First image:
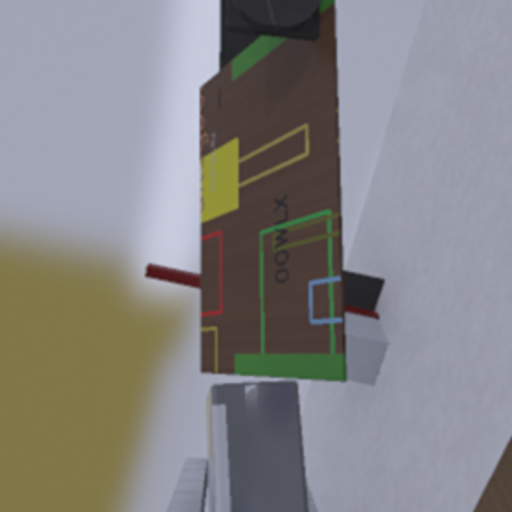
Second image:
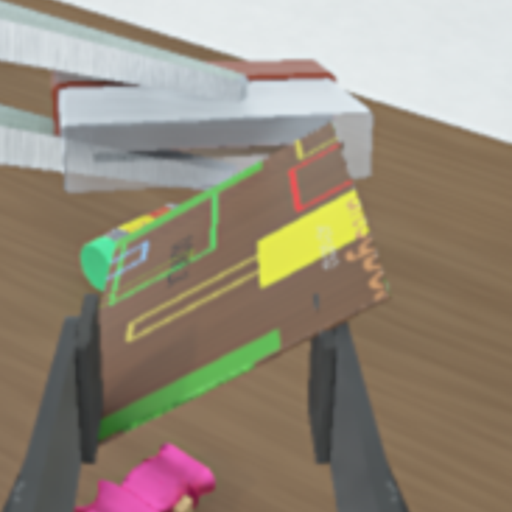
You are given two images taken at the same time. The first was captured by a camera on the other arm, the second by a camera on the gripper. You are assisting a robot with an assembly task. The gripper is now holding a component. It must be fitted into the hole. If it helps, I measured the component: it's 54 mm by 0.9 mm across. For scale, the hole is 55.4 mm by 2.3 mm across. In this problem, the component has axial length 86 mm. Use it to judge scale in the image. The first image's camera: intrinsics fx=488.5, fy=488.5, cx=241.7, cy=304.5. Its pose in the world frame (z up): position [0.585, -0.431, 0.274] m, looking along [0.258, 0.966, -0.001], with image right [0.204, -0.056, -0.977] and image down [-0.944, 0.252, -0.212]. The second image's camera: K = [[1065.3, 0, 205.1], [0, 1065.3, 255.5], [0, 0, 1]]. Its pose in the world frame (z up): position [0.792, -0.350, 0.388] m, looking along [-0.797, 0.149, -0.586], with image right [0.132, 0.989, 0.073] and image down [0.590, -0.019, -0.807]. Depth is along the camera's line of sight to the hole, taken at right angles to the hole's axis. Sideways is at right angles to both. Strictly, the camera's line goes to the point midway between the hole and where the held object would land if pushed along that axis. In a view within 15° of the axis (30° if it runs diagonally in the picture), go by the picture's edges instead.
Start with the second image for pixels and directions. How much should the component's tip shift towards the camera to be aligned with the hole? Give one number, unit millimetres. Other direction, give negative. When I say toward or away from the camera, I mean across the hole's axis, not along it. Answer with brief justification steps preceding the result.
The second image: tip at (222, 183), hole at (220, 152)
The first image: tip at (260, 376), hole at (237, 396)
Let g be the gap along the axis, d the offset away from the second image's camera, and s the offset to the right in the second image
s ≈ -3.1 mm
In the second image it looks 6.0 mm out along the axis: 0.31 g + 0.95 d + 0.02 s = 6.0
In the first image it looks 4.3 mm out along the axis: 1.0 g - 0.04 d - 0.06 s = 4.3
Solving: g = 4.3 mm, d = 5.0 mm
Answer: 5.0

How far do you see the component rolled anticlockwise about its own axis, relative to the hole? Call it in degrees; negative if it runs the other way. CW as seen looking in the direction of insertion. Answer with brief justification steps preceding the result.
Across its tip, its midline runs from (122, 239) to (326, 125)
Matched to the hole, that would run from (104, 183) to (340, 184)
So it's rolled about 31° anticlockwise
Answer: 31

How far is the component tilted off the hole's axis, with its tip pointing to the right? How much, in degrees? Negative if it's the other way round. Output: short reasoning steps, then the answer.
Tip at (222, 183)
50 mm back along its center line: (221, 278)
If it were straight, that would be at (268, 269)
The difference has a component of 45.7 px to the left
At about 5.76 px/mm, that's 45.7 / 5.76 = 7.9 mm
Its back end leans asin(7.9 / 50) = 9° that way, so its tip points to the right
Answer: 9

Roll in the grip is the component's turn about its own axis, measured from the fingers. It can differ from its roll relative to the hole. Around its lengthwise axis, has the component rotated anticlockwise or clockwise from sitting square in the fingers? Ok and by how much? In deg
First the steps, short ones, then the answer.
Across its tip, its midline runs from (122, 239) to (326, 125)
Square in the fingers, that would run from (104, 183) to (340, 184)
So it's rolled about 31° anticlockwise
Answer: Anticlockwise, 31 degrees
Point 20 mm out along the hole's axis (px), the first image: (233, 315)
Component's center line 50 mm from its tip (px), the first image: (257, 176)
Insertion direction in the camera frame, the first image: [0.06, 0.97, -0.25]
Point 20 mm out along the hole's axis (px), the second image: (236, 179)
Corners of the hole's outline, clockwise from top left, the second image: (94, 153), (343, 141), (342, 151), (94, 163)
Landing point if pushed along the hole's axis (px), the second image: (219, 178)
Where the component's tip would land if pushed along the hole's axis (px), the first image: (261, 394)
